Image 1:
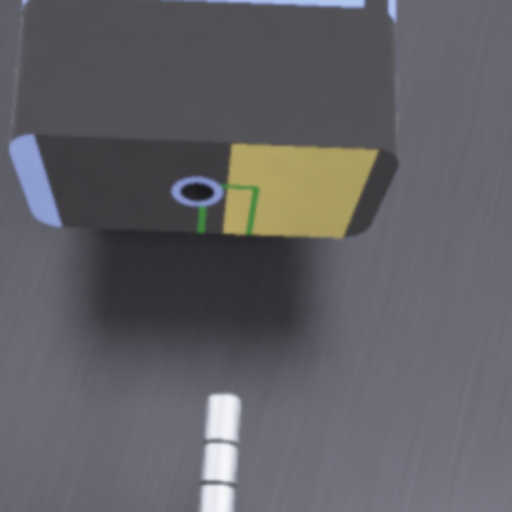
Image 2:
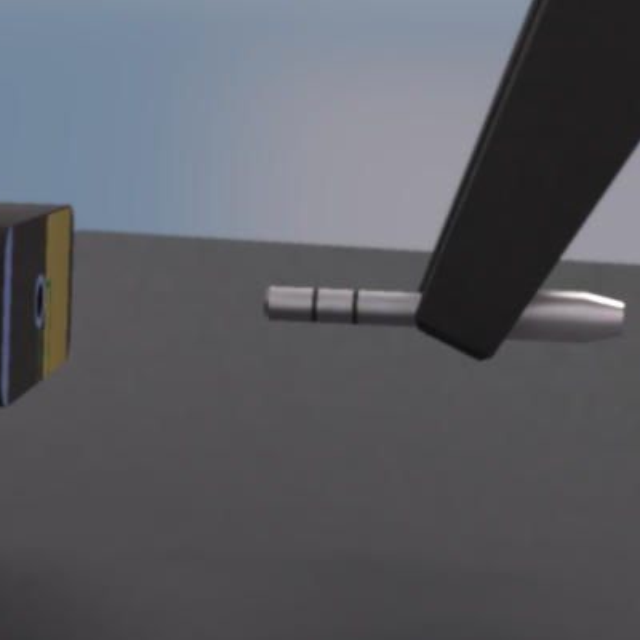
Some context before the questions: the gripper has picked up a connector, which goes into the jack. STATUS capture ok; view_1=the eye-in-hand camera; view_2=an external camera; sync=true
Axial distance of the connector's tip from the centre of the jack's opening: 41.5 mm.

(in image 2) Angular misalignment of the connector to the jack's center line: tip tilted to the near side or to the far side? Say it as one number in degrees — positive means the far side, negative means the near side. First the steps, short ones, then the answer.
If it were straight, the connector would be seen about 86° from end-on
It's seen about 84° from end-on
Its tail end leans 86 - 84 = 2° to the near side, so its tip points to the far side
Answer: +2
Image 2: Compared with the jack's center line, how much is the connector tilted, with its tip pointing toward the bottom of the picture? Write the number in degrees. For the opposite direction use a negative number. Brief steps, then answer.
Tip at (265, 303)
50 mm back along its center line: (534, 315)
If it were straight, that would be at (534, 315)
The difference has a component of 0.2 px toward the bottom of the picture
At about 5.41 px/mm, that's 0.2 / 5.41 = 0.0 mm
Its tail end leans asin(0.0 / 50) = 0° that way
Answer: 0
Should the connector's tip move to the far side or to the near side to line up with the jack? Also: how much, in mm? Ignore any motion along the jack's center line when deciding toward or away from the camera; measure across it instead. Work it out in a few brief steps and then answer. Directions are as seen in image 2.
Image 2: tip at (265, 303), jack at (39, 300)
Image 1: tip at (224, 395), jack at (197, 192)
Let g be the gap along the axis, d the offset away from image 2's camera, and s the offset downward in image 2
s ≈ -1.4 mm
In image 2 it looks 42.0 mm out along the axis: 0.98 g + 0.17 d = 42.0
In image 1 it looks 6.3 mm across the axis (right is positive): 0.99 d - 0.11 s = 6.3
Solving: g = 41.8 mm, d = 6.2 mm
Answer: near side, 6.2 mm
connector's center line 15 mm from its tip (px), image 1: (218, 475)
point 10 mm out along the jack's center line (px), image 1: (195, 238)
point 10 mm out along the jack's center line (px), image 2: (93, 303)
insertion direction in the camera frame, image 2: [-1.00, -0.04, 0.07]
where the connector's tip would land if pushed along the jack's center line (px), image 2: (45, 293)
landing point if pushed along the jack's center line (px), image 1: (229, 191)
